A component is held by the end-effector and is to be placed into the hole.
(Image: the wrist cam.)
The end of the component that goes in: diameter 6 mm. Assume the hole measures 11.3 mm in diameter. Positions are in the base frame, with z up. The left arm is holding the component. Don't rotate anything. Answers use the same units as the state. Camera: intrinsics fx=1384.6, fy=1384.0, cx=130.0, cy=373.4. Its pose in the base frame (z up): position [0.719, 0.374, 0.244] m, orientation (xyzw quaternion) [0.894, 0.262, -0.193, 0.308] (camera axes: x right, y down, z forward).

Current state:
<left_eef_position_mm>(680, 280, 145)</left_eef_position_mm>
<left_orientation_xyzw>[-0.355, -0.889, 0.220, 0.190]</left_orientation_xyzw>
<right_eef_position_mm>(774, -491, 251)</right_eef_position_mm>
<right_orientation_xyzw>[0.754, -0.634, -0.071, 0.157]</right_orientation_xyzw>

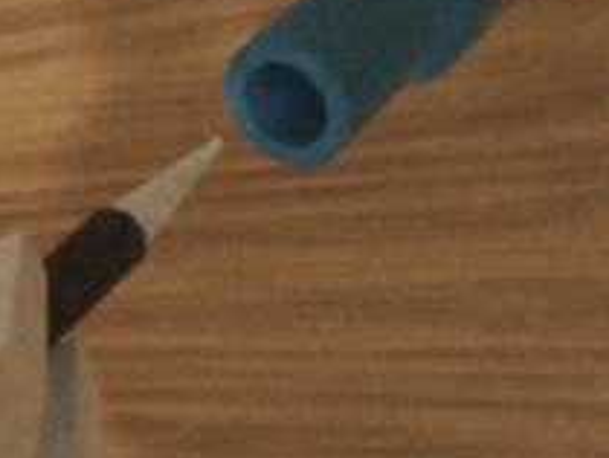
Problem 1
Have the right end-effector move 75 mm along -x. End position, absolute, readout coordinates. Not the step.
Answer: (699, -491, 251)

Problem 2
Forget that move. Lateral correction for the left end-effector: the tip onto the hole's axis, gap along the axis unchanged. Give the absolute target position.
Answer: (683, 283, 146)

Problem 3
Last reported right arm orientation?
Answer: [0.754, -0.634, -0.071, 0.157]
